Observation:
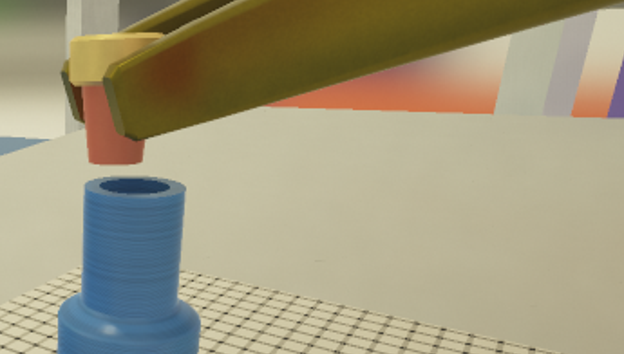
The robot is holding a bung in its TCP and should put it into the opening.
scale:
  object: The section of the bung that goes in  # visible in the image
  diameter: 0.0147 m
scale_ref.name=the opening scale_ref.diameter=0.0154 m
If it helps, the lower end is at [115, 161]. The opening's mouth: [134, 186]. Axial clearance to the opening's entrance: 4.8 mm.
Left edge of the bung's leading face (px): [88, 161]
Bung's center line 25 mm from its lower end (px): [117, 45]
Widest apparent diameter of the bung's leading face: 54 px
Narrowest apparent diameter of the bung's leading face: 8 px
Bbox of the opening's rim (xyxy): [99, 178, 169, 194]
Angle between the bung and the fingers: 72°
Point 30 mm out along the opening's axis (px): [141, 44]
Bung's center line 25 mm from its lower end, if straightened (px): [119, 45]
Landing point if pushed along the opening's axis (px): [114, 182]
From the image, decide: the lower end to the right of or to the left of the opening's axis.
Left
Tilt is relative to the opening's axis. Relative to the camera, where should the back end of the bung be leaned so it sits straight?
Toward the camera
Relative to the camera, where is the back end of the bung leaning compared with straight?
Away from the camera
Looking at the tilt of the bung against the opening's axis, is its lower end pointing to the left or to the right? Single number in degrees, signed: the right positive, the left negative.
1
